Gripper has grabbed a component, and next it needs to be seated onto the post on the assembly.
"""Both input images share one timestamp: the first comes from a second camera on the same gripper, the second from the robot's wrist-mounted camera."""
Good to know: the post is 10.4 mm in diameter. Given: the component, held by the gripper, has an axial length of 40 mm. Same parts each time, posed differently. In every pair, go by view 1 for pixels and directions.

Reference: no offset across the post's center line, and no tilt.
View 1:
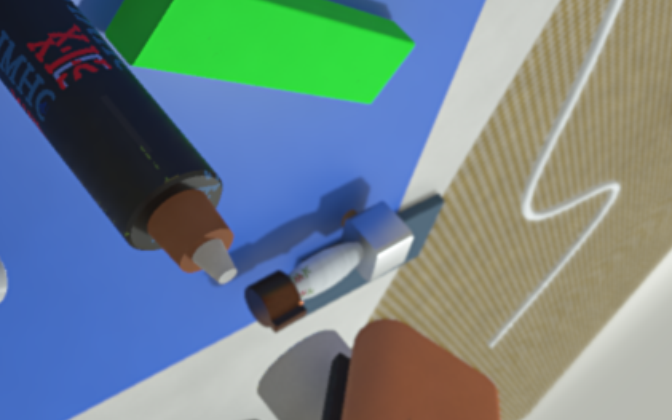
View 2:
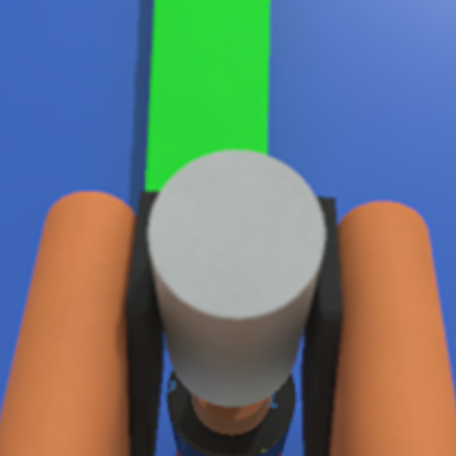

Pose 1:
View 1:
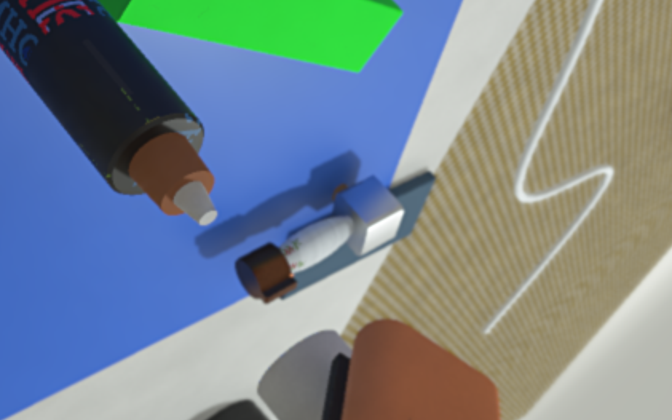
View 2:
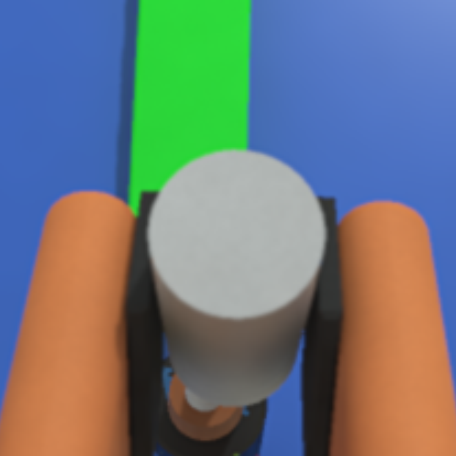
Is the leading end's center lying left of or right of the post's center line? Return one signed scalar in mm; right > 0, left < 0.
-3
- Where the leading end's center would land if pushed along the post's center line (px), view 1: [194, 234]

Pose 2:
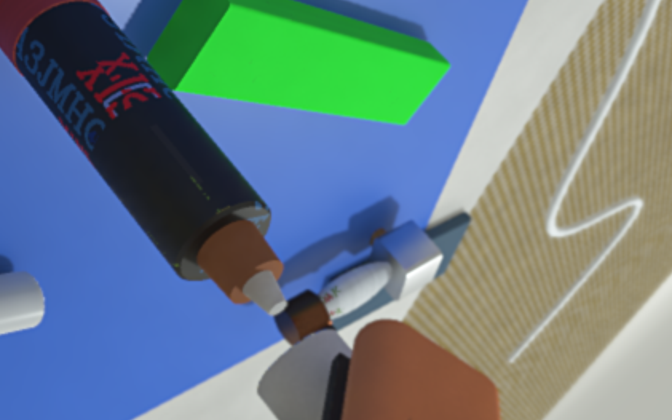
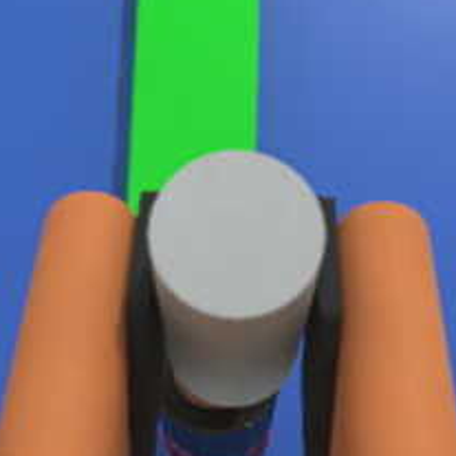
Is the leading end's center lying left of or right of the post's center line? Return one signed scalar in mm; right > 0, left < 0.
-3
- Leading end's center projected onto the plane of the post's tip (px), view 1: [263, 319]

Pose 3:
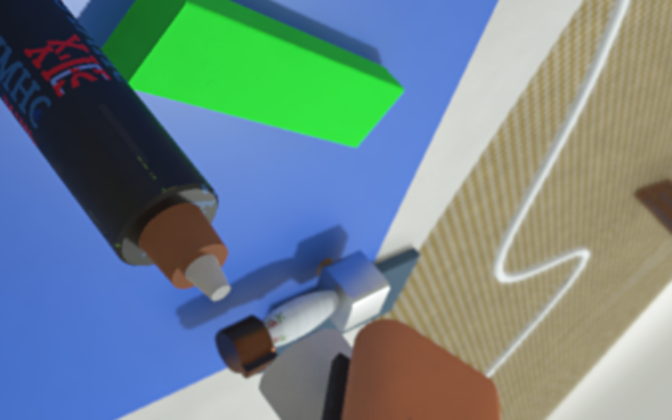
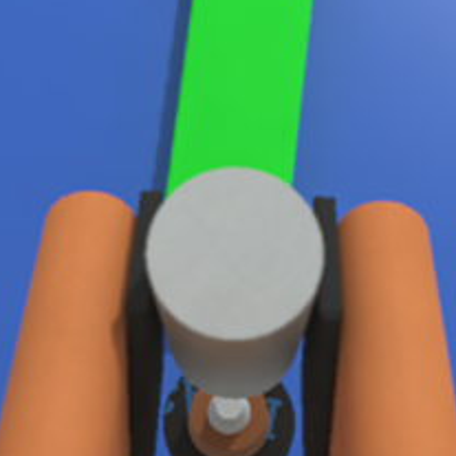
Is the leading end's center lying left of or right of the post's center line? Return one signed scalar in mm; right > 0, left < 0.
3
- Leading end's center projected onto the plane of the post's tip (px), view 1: [246, 292]

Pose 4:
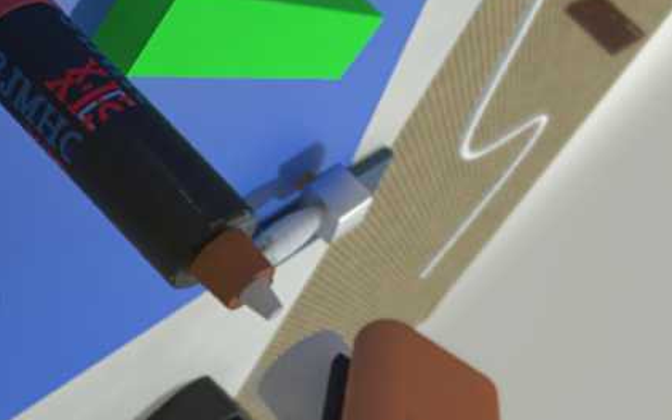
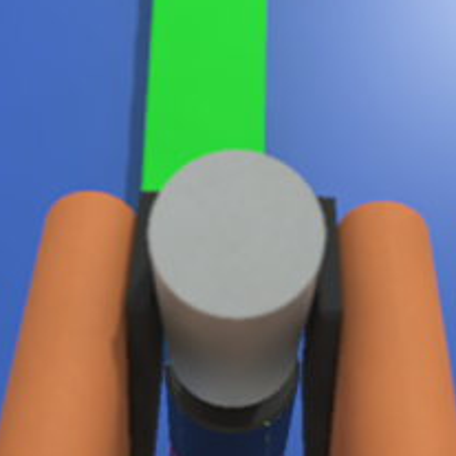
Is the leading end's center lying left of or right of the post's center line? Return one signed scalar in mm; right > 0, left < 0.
-3
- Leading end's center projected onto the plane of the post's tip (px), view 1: [257, 320]

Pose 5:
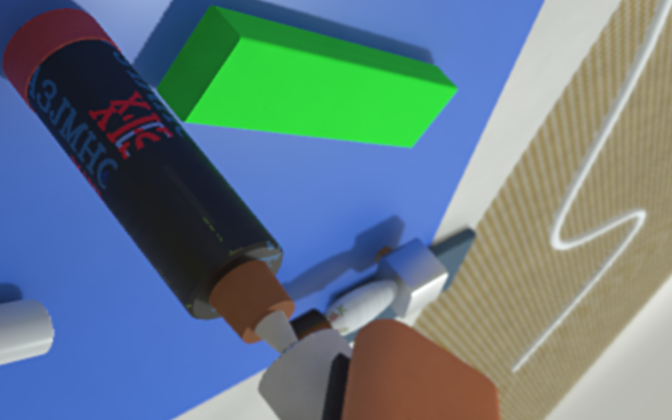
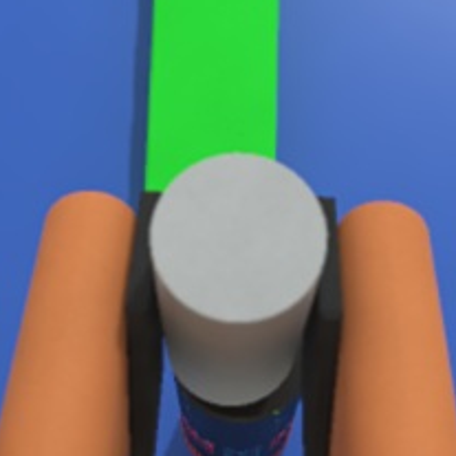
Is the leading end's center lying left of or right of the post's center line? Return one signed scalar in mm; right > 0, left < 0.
0
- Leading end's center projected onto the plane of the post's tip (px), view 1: [285, 345]
